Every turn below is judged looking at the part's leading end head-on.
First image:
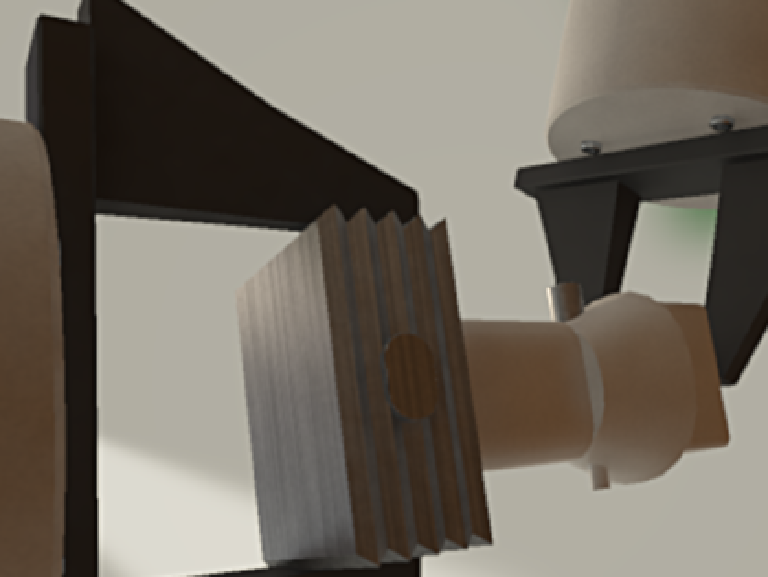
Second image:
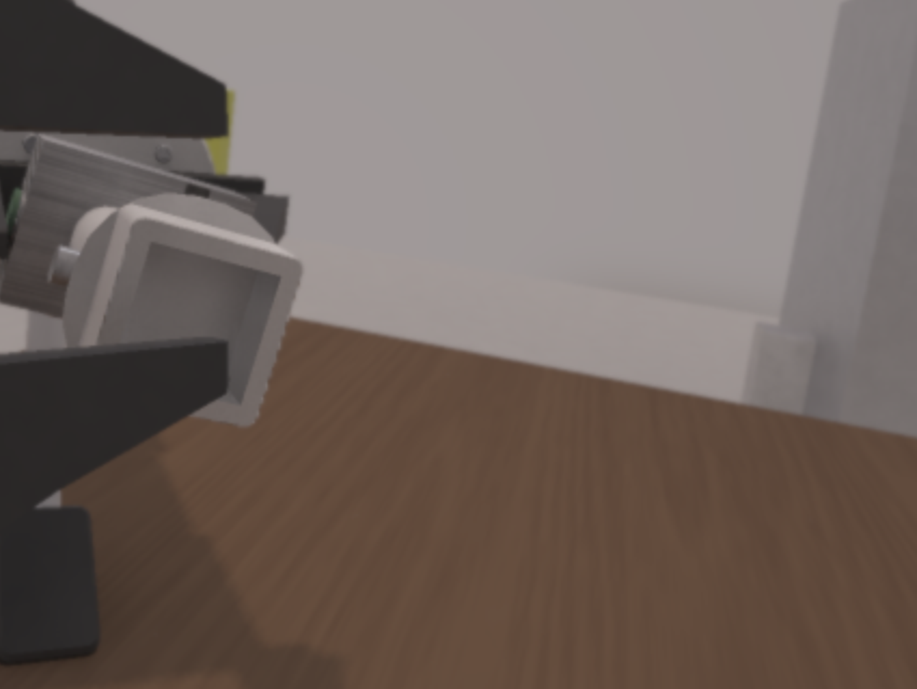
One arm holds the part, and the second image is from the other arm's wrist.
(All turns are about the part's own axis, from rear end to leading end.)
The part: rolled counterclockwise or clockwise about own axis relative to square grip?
Clockwise
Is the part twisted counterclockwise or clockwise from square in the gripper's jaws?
Clockwise
